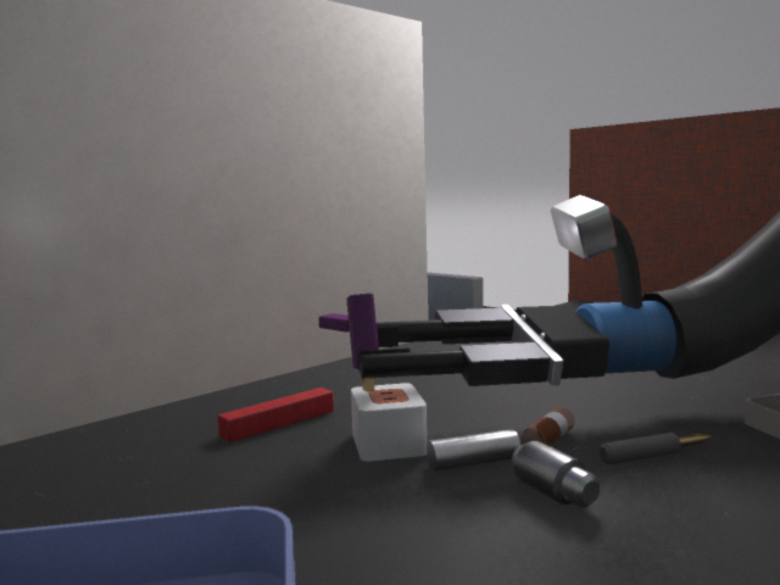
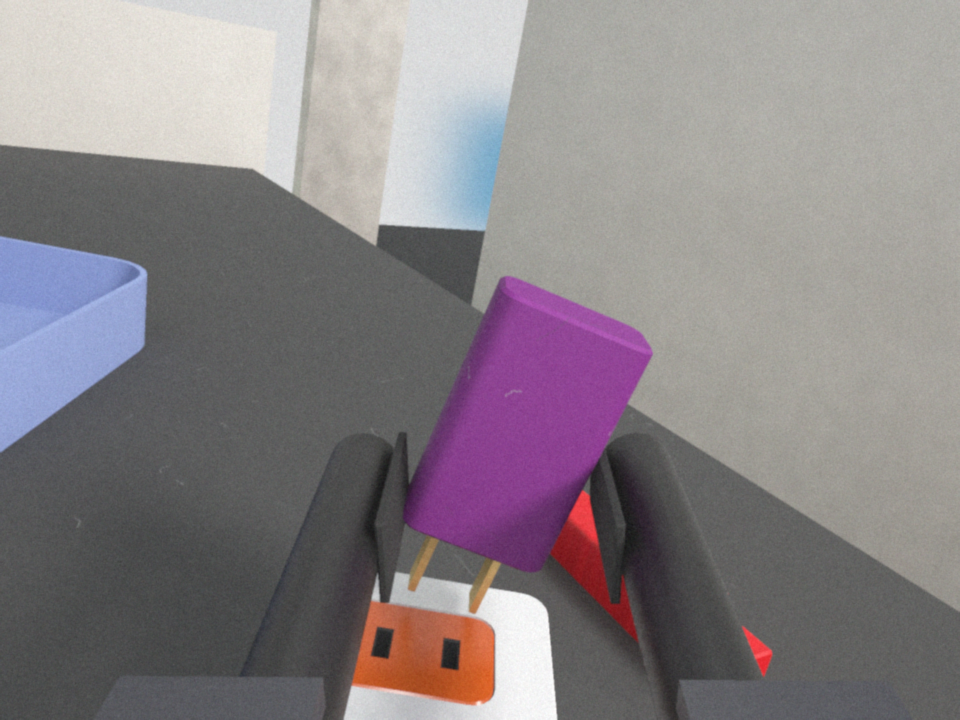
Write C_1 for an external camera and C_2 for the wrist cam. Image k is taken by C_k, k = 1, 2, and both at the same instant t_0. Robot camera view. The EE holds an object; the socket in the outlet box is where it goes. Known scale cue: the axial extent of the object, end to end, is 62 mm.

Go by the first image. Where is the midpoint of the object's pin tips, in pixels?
x=368, y=390
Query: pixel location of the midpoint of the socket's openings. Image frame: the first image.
x=388, y=395
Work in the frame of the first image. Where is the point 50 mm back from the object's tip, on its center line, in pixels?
x=361, y=314
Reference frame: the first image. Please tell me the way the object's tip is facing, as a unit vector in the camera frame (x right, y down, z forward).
[0.10, 0.99, -0.06]
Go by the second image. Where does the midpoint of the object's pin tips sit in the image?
x=441, y=593
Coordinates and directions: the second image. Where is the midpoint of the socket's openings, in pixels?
x=416, y=648
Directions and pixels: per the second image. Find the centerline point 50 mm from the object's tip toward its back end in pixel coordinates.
x=547, y=373
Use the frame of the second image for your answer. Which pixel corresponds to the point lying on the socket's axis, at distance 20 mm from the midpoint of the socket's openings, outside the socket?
x=434, y=556
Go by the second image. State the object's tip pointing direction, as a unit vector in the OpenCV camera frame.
[-0.39, 0.87, 0.29]
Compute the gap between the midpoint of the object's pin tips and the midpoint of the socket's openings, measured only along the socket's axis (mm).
3.6 mm
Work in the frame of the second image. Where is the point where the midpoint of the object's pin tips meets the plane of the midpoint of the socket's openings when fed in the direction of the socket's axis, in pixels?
x=438, y=608
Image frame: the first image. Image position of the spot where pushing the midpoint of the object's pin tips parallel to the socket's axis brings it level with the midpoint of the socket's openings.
x=368, y=395
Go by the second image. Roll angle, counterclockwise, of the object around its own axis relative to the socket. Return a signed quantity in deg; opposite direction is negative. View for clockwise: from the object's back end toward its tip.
0
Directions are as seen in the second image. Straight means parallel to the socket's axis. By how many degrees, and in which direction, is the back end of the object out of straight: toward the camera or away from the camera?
2°, away from the camera
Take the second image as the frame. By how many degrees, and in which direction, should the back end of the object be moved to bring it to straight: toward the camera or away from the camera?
2°, toward the camera
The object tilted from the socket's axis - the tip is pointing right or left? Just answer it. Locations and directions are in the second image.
left
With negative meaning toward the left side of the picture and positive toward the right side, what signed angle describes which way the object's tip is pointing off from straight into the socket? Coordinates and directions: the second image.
-12°
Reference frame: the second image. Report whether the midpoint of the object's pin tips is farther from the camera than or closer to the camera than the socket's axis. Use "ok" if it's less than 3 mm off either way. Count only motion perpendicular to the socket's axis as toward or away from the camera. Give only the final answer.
farther
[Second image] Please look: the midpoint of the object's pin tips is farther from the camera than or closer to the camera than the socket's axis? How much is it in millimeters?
farther, 12.4 mm
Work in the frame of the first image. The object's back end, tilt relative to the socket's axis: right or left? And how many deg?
left, 4°
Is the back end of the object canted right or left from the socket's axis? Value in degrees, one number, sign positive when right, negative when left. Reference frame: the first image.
-4
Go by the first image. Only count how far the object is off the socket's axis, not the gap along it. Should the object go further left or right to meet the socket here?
right
